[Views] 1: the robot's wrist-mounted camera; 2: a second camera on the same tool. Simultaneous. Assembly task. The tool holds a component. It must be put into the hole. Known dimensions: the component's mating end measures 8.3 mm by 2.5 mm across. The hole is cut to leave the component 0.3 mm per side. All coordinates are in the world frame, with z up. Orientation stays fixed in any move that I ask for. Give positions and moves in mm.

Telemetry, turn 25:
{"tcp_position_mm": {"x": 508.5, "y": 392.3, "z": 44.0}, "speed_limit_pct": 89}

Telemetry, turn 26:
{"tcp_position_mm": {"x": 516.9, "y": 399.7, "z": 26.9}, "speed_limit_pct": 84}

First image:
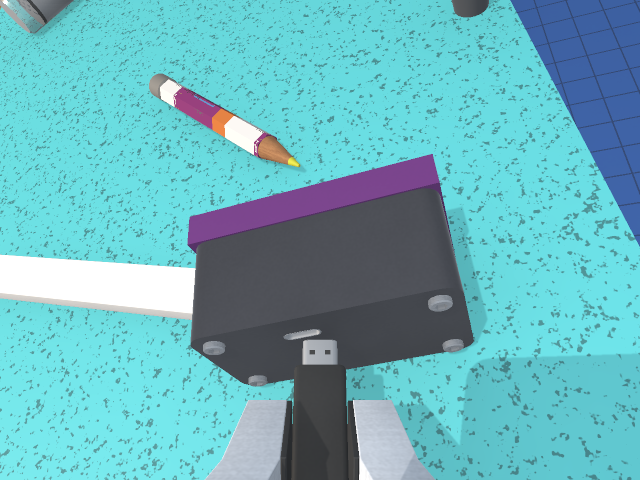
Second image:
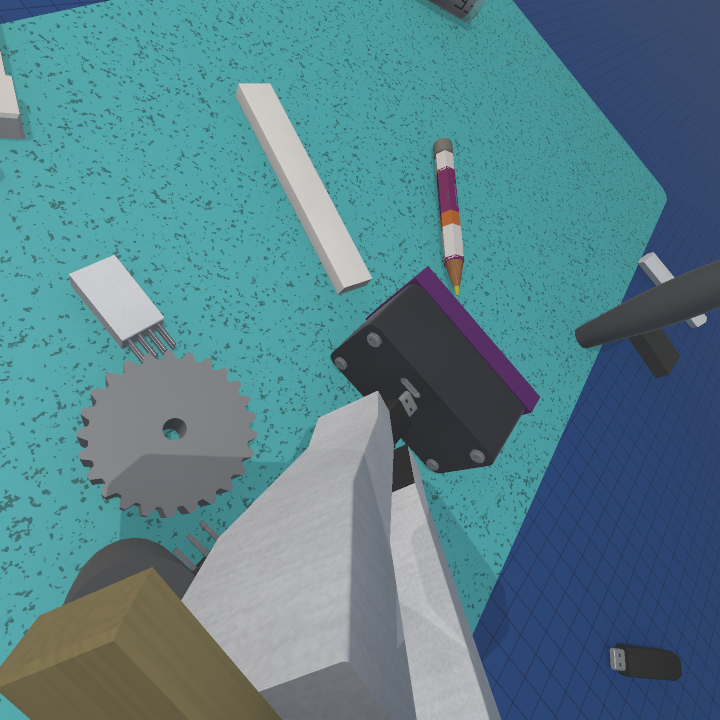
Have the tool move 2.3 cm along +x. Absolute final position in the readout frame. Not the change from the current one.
{"x": 539.9, "y": 399.7, "z": 26.9}
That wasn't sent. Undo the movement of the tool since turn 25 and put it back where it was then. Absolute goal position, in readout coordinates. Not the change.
{"x": 508.5, "y": 392.3, "z": 44.0}
